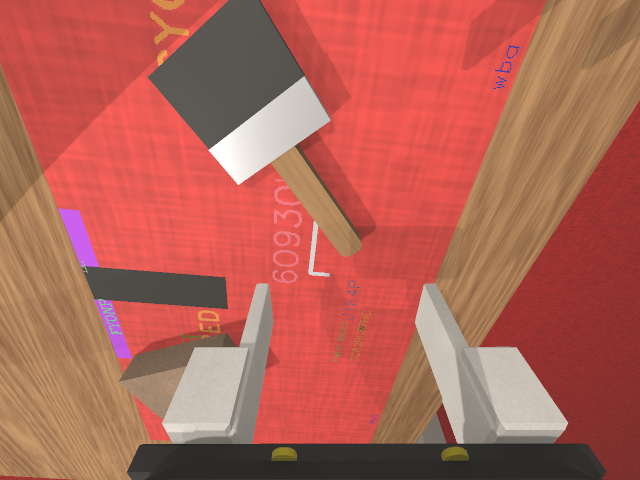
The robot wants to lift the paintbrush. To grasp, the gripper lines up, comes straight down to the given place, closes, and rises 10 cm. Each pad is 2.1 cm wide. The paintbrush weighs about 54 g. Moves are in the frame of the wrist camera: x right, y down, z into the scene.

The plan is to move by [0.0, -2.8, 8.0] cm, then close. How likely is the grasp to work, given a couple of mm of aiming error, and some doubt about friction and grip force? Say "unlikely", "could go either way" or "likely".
unlikely
